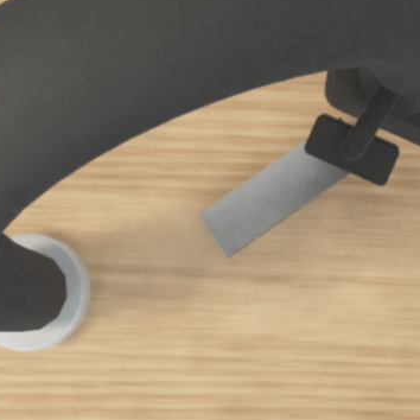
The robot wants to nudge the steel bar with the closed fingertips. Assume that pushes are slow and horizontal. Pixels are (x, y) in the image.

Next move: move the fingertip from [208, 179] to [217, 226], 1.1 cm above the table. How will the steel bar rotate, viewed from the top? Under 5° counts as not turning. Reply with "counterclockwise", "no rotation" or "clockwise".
counterclockwise
